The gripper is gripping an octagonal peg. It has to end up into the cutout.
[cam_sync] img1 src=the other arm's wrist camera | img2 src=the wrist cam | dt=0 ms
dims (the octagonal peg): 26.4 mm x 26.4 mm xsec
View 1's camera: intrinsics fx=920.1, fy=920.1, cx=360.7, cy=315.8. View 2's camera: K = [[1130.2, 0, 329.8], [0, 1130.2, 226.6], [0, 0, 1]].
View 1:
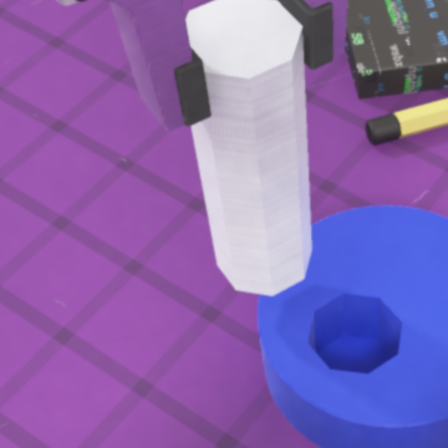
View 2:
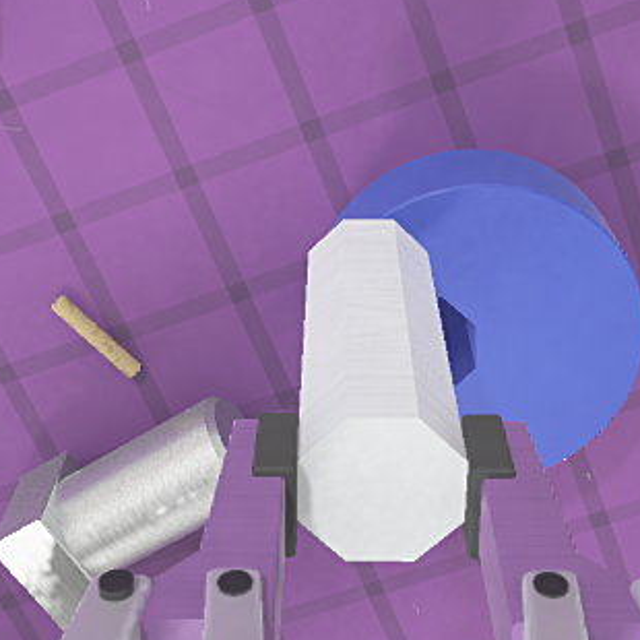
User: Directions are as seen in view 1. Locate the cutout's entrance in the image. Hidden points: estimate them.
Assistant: (355, 332)

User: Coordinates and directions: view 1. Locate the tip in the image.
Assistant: (264, 257)

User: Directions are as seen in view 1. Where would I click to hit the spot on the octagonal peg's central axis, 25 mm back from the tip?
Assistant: (258, 203)

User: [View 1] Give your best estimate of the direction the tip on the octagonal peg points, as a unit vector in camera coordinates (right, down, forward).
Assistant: [-0.02, 0.54, 0.84]

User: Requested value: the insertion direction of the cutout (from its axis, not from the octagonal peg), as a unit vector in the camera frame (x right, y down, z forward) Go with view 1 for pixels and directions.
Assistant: [-0.02, 0.54, 0.84]

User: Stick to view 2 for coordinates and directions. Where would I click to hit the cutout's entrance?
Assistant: (419, 349)

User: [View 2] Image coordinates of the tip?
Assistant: (367, 274)

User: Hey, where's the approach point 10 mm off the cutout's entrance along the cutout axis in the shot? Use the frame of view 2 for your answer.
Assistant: (422, 368)

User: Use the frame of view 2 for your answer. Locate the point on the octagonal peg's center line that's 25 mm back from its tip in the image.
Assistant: (370, 323)

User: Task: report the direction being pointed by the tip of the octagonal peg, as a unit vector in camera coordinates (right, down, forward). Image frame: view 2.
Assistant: [0.01, -0.37, 0.93]

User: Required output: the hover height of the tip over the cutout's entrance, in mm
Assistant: 17.7

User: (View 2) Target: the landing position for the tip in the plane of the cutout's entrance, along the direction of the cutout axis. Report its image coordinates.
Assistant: (365, 244)

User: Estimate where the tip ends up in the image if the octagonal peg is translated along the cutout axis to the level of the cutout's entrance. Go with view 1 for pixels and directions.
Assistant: (268, 290)

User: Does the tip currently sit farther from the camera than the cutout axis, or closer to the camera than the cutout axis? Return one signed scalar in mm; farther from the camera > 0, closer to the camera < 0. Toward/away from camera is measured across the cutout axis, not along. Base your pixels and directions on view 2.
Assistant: -29.7

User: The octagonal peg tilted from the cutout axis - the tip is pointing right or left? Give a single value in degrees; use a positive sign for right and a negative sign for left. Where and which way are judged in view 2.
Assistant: 0.0
